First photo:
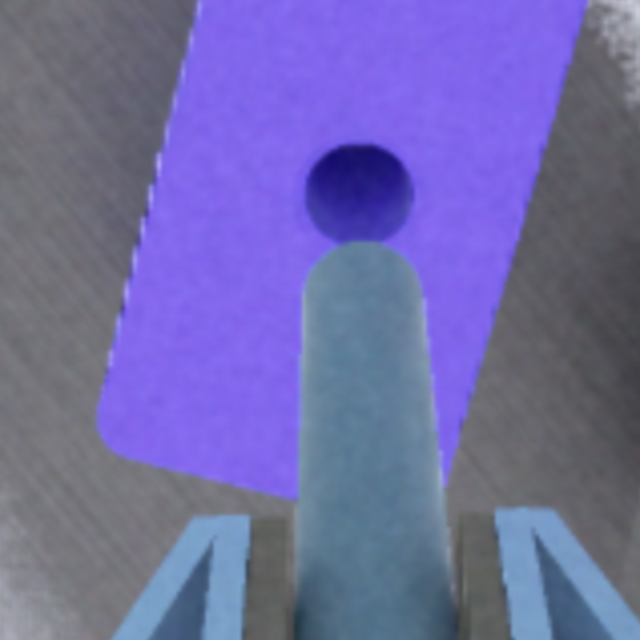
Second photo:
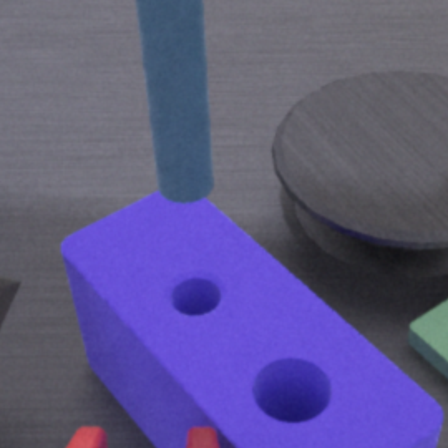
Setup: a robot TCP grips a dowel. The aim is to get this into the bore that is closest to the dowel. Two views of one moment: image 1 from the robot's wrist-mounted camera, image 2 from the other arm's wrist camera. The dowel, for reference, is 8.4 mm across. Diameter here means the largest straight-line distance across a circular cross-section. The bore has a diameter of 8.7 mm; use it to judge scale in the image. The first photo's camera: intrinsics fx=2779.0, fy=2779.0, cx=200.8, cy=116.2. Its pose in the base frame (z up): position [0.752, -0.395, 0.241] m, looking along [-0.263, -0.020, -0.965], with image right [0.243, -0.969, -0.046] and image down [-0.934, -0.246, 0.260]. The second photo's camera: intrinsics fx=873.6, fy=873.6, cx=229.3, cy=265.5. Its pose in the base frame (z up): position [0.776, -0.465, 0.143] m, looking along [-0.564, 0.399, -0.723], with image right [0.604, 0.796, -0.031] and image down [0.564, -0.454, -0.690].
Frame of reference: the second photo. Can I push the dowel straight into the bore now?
Yes. It's lined up and straight, so slide it straight in.
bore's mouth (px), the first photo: (359, 198)
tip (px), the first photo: (362, 298)
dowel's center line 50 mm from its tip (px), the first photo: (374, 605)
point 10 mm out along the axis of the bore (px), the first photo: (360, 237)
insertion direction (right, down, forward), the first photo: [0.05, -0.26, 0.96]
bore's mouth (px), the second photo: (195, 293)
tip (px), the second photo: (185, 184)
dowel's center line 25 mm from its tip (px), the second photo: (172, 36)
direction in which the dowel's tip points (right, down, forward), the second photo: [0.03, 0.69, 0.73]
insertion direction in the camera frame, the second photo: [0.03, 0.69, 0.72]
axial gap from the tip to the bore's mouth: 24.1 mm
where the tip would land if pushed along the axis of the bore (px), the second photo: (195, 293)
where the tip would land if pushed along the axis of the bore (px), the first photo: (359, 198)
